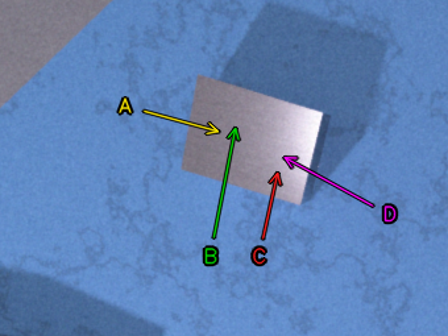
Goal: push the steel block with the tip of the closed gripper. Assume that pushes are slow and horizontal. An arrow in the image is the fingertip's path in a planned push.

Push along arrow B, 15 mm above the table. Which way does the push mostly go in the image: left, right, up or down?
up

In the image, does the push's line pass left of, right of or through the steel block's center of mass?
Left of it

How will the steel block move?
It slides, and turns clockwise by about 30° (seen from above).
